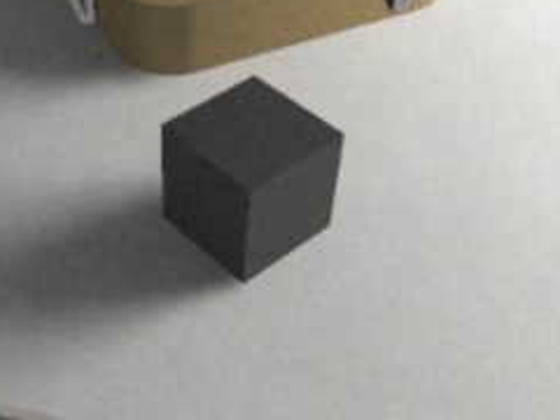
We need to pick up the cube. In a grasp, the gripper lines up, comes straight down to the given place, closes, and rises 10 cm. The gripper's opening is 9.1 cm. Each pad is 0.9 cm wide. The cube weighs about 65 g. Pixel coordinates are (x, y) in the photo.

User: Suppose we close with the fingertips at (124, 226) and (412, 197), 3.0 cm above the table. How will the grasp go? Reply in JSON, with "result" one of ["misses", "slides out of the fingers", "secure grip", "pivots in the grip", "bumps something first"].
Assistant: {"result": "slides out of the fingers"}
